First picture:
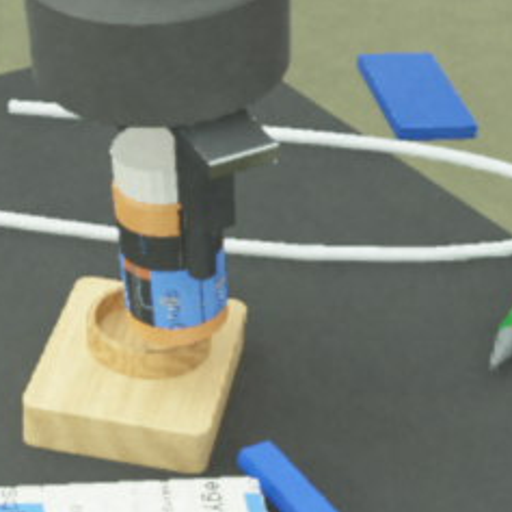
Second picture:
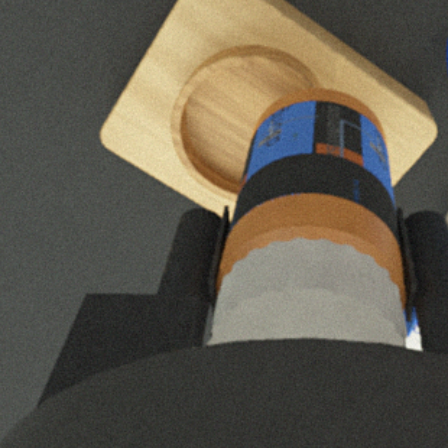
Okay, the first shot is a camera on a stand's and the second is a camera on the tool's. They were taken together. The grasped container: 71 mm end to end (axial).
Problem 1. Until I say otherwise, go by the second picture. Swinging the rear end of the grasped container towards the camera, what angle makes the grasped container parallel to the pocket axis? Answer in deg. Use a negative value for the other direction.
8
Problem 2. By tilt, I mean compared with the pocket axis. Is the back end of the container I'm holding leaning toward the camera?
No.
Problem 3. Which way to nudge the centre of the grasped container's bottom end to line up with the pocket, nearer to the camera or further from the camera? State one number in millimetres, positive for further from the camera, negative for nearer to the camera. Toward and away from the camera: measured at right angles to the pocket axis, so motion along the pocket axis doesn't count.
5
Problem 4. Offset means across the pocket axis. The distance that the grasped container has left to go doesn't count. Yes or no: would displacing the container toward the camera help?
No
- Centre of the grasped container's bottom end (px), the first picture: [178, 318]
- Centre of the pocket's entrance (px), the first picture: [150, 316]
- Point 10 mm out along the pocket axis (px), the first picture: [151, 294]
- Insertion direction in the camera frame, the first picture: [-0.04, 0.80, 0.59]
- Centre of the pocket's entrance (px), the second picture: [250, 134]
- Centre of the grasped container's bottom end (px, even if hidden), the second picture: [318, 145]
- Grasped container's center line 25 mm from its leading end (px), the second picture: [315, 201]
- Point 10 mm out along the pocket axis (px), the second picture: [246, 148]
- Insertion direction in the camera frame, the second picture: [0.04, -0.44, 0.89]
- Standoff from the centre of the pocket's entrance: 12 mm
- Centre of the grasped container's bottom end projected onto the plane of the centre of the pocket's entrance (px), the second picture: [319, 129]
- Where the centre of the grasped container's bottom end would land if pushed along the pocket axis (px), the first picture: [176, 345]
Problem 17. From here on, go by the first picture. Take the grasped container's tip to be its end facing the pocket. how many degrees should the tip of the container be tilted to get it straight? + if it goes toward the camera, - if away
+2°
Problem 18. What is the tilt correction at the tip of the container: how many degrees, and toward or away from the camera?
2° toward the camera
